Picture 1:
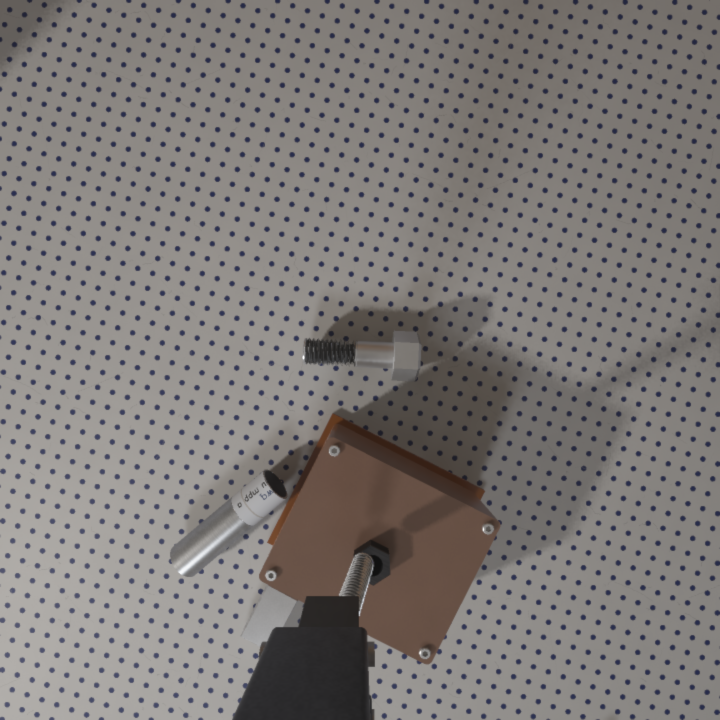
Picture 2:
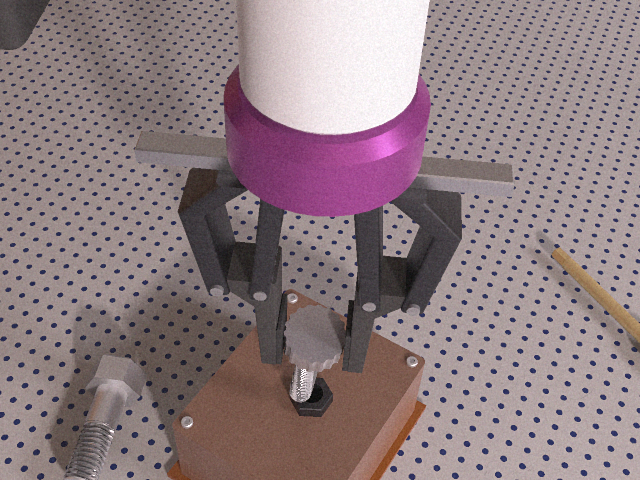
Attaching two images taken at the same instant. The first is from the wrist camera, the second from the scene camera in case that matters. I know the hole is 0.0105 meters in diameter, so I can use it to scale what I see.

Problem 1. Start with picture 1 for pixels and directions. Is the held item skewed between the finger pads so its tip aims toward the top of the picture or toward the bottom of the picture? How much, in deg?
Up, 5 degrees

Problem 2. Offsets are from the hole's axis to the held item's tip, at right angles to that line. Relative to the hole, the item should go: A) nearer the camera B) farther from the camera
B

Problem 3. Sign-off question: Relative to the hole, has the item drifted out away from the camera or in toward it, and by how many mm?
In toward the camera, 5.0 mm

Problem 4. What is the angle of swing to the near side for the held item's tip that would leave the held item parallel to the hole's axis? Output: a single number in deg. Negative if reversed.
-5

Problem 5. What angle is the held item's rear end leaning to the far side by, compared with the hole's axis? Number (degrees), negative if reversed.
5

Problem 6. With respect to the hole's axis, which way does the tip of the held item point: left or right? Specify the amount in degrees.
Right, 12 degrees

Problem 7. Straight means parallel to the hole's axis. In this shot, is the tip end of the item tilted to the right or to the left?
It's tilted to the right.

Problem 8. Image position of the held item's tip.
(363, 562)

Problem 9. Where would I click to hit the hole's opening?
(372, 565)

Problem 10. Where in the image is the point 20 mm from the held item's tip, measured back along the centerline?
(353, 590)

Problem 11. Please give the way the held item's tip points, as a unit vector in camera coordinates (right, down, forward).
[0.20, -0.09, 0.97]

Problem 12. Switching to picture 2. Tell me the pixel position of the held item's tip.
(300, 392)

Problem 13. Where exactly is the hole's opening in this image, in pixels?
(311, 392)

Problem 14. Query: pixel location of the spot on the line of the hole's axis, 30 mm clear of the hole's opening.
(313, 355)

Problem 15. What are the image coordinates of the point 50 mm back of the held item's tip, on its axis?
(311, 349)

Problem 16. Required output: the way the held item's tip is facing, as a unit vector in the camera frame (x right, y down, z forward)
[-0.11, 0.49, 0.86]

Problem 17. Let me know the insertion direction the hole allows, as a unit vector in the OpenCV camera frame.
[-0.03, 0.67, 0.74]

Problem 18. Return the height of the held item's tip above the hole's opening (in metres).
0.0064 m

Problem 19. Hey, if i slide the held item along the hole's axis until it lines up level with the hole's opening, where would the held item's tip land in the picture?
(299, 399)

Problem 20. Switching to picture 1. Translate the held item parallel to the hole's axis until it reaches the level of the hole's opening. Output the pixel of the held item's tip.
(363, 555)

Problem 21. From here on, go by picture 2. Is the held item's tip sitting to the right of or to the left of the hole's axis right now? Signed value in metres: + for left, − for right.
0.0051

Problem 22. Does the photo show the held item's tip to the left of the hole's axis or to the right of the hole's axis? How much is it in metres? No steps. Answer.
Left, 0.0051 m

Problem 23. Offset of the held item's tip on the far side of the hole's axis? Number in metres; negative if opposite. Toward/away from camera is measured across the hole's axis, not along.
-0.0038

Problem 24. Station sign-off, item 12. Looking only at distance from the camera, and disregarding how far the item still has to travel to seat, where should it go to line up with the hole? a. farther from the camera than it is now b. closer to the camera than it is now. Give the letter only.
a

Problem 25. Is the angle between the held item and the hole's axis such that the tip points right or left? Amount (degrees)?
Left, 5 degrees
